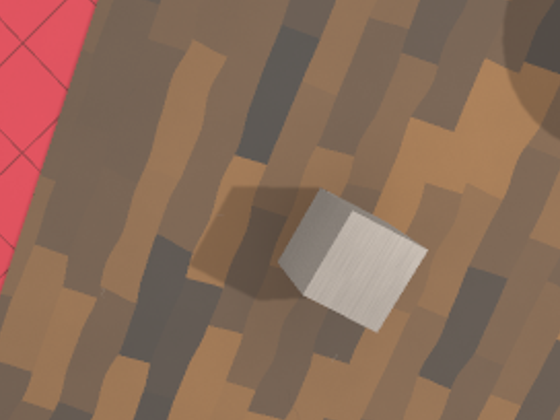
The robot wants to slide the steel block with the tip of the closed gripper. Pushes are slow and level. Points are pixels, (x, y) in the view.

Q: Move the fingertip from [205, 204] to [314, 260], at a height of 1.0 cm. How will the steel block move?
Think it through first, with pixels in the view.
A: In the view, it goes mostly right.
The center of mass is at [347, 256]. Projected to the push's height, it's at [339, 249].
The push's line passes below the center of mass.
Pushing right, below the center of mass, turns it counterclockwise.
Answer: It slides, and turns counterclockwise by about 50° (seen from above).
